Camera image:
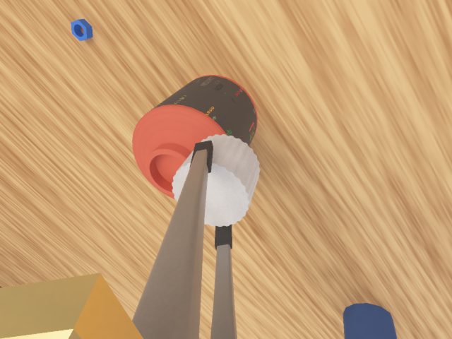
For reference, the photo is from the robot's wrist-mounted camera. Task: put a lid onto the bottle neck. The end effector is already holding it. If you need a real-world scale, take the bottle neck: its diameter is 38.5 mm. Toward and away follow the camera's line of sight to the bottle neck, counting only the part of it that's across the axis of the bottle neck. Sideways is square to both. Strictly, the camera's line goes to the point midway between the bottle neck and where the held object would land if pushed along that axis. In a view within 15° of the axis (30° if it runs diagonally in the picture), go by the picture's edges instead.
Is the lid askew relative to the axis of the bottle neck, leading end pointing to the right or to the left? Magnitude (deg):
0 degrees
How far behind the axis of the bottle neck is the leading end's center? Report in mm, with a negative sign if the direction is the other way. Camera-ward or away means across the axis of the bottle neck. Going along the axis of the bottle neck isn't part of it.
-32.6
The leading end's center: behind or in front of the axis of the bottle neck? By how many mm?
in front, 32.6 mm
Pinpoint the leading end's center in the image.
[225, 165]
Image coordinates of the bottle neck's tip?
[170, 174]
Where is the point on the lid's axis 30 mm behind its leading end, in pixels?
[210, 194]
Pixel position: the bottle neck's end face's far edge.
[160, 190]
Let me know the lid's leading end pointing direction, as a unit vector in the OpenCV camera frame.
[0.28, -0.53, 0.80]
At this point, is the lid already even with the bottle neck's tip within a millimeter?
yes
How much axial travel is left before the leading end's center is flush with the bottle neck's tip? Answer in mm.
0.2 mm
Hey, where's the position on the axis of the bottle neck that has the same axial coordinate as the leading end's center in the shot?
[170, 174]
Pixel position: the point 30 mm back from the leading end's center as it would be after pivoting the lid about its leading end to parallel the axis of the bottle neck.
[210, 194]
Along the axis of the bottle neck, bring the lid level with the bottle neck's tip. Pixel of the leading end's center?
[225, 165]
